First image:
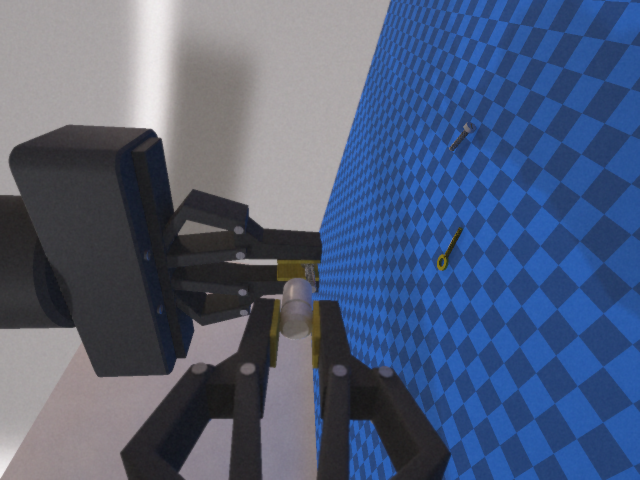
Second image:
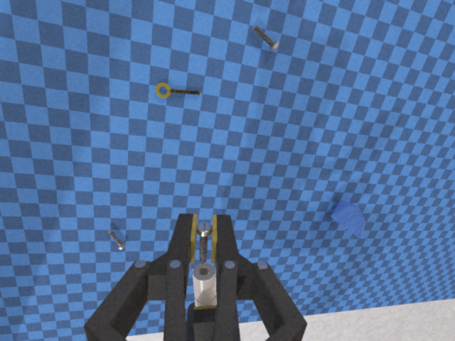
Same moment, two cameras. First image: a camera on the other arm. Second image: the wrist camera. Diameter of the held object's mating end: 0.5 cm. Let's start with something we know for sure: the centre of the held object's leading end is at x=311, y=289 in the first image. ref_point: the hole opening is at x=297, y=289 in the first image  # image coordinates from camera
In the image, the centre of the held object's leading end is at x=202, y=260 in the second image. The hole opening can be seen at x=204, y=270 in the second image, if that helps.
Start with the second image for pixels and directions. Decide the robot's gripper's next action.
Tilt the held object's tail end 5° left and 4° farther from the camera, pivoting on its tip. Move the held object 7.2 mm closer to the camera. Then guide it straight in.
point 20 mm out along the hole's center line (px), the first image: x=298, y=269
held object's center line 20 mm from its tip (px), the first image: x=309, y=266
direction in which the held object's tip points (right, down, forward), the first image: [0.09, 0.51, -0.85]
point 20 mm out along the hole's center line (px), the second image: x=202, y=244
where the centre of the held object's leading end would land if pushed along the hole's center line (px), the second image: x=203, y=262
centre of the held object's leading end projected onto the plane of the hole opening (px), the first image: x=311, y=291
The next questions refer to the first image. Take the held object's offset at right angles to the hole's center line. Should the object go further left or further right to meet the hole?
left
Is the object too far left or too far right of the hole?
right
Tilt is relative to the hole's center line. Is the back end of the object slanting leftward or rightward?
It slants leftward.
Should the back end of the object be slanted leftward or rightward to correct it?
It should be slanted rightward.
